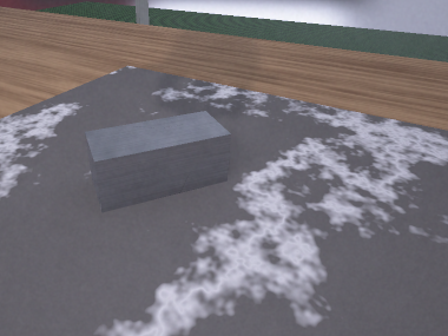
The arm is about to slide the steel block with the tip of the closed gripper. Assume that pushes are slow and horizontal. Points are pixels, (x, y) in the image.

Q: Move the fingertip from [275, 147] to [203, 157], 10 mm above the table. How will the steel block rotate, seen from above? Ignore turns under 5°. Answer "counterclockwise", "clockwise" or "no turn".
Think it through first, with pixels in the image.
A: In the image, it goes mostly left.
The center of mass is at [158, 157]. Projected to the push's height, it's at [158, 163].
The push's line passes through the center of mass.
Pushing left, through the center of mass, slides it with almost no turn.
Answer: no turn
